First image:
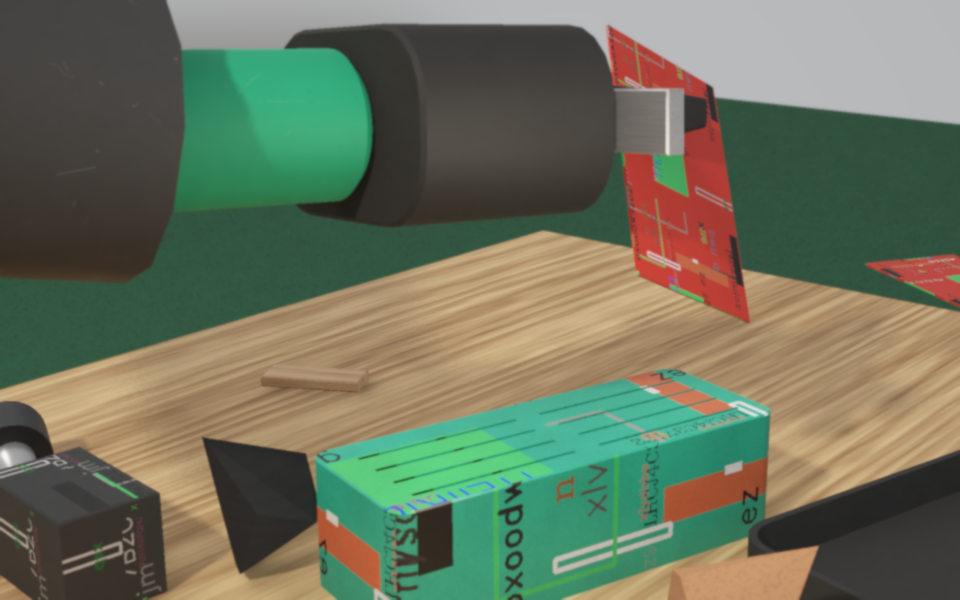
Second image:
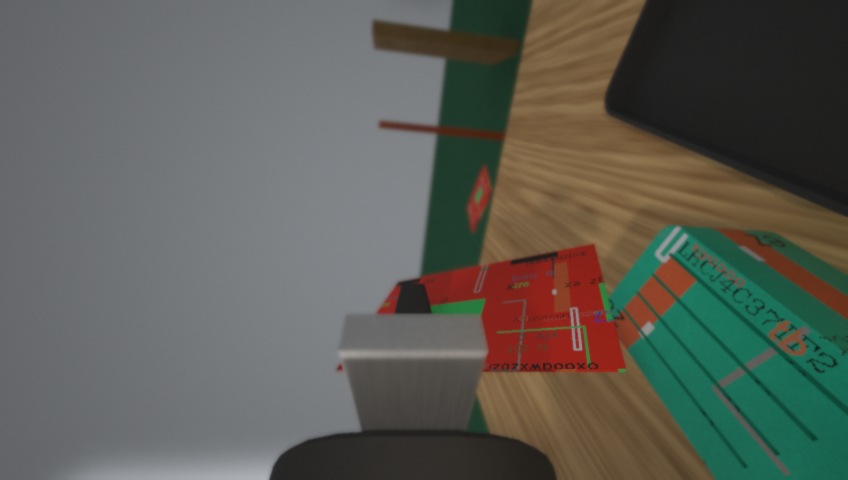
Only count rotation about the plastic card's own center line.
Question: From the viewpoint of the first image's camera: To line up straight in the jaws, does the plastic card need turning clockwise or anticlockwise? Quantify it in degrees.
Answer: 9° anticlockwise

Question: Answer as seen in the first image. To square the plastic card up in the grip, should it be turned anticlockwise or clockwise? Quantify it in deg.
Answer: 9° anticlockwise
